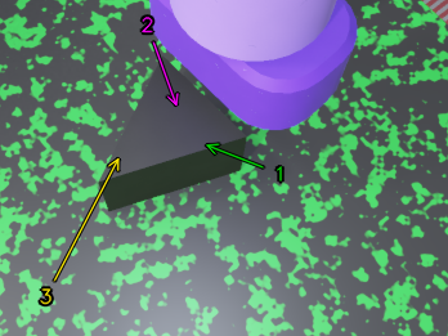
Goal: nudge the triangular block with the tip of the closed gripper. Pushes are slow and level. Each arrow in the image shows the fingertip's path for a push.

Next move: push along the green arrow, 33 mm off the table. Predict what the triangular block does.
It slides, and turns counterclockwise by about 25° (seen from above).
